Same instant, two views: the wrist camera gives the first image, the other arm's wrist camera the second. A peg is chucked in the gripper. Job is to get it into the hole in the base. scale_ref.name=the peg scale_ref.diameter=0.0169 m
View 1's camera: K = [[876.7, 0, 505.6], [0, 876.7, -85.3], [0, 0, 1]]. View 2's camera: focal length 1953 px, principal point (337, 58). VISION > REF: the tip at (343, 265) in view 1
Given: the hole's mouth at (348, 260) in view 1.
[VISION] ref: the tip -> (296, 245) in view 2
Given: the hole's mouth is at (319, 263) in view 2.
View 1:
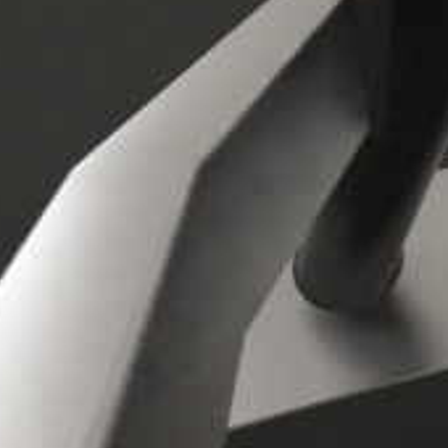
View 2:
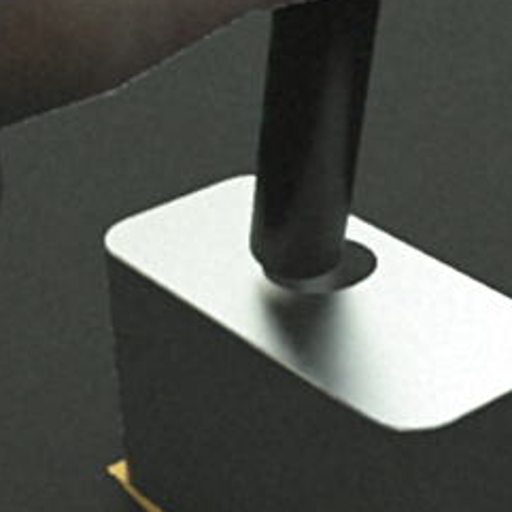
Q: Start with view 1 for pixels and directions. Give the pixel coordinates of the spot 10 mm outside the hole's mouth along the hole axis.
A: (344, 227)
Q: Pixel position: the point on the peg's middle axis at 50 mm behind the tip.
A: (417, 75)
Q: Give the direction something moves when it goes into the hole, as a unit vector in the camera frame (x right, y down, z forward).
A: [-0.01, 0.82, 0.58]
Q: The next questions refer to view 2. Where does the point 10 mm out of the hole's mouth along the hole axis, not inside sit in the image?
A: (317, 213)
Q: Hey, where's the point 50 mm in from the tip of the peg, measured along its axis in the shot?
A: (324, 21)
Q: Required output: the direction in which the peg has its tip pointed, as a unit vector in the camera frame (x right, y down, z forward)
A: [-0.10, 0.77, 0.63]
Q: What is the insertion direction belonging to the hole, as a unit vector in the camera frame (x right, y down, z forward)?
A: [0.04, 0.92, 0.39]
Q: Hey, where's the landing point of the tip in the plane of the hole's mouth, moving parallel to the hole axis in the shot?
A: (297, 269)
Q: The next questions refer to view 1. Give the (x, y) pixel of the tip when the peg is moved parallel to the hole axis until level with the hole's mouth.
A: (346, 281)
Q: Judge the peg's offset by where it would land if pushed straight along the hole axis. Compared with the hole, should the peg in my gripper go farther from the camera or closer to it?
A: It should go farther from the camera.
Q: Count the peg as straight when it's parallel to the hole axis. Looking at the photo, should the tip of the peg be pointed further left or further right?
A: It should be pointed further right.
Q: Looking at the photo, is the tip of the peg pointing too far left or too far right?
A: It's pointing too far left.
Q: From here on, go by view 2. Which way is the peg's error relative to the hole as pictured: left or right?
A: Left
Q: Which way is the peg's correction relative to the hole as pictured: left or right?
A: Right
